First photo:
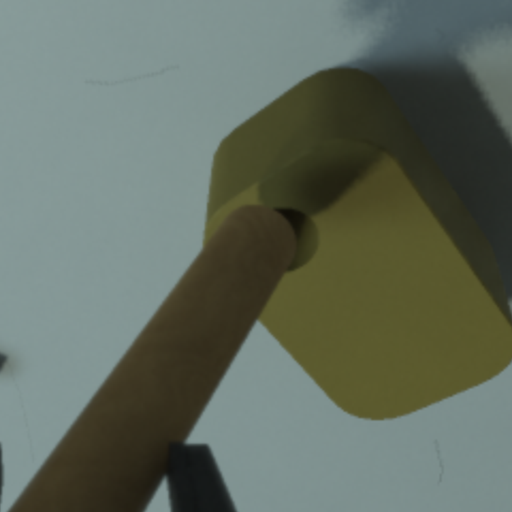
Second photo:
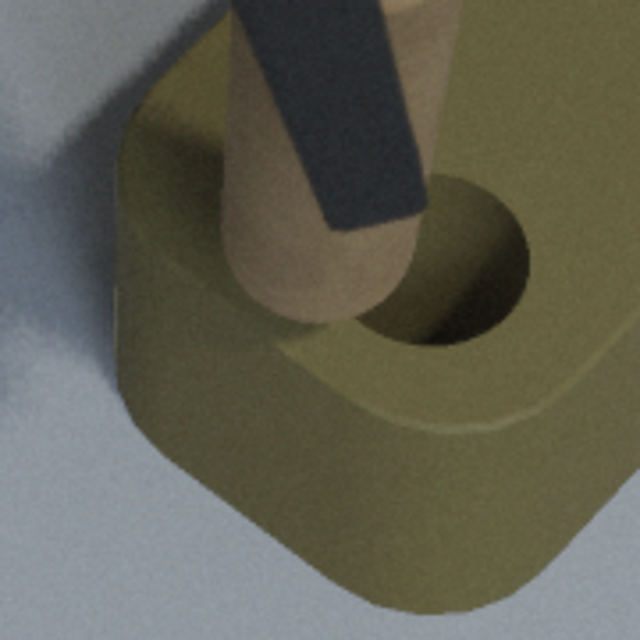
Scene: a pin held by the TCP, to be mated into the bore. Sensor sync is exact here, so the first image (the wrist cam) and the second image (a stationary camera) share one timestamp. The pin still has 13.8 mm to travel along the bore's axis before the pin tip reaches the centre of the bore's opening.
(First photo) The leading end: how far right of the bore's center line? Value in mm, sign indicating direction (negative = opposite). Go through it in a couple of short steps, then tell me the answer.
Leading end at (258, 239), bore at (279, 241)
Gap along the axis ≈ 13.8 mm
Pushed straight in, it lands at (260, 196)
Its miss has a component of 20.2 px left
Scale that way ≈ 5.44 px/mm
Offset = 20.2 / 5.44 = 3.7 mm
Final answer: -3.7
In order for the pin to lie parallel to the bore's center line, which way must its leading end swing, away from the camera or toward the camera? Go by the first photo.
toward
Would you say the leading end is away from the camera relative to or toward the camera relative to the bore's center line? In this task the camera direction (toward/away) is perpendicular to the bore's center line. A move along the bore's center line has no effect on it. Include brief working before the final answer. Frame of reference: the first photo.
The first photo: leading end at (258, 239), bore at (279, 241)
The second photo: leading end at (318, 230), bore at (428, 258)
Let g be the gap along the axis, d the offset away from the first photo's camera, and s the offset to the right in the first photo
s ≈ -3.7 mm
In the first photo it looks -0.5 mm out along the axis: 0.56 g + 0.83 d + 0.02 s = -0.5
In the second photo it looks -7.8 mm across the axis (right is positive): 0.93 d - 0.36 s = -7.8
Solving: g = 13.8 mm, d = -9.8 mm
Final answer: toward
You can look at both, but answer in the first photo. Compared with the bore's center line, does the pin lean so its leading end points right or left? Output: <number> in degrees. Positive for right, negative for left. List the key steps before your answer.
Leading end at (258, 239)
50 mm back along its center line: (141, 415)
If it were straight, that would be at (250, 452)
The difference has a component of 108.4 px left
At about 7.5 px/mm, that's 108.4 / 7.5 = 14.5 mm
Its rear end leans asin(14.5 / 50) = 17° that way, so its leading end points right
Final answer: 17
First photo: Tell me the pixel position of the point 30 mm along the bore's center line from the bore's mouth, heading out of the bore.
(278, 343)
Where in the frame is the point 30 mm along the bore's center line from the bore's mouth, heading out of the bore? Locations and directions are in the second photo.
(452, 33)
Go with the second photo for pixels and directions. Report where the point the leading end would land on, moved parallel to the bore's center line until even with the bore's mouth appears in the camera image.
(311, 329)
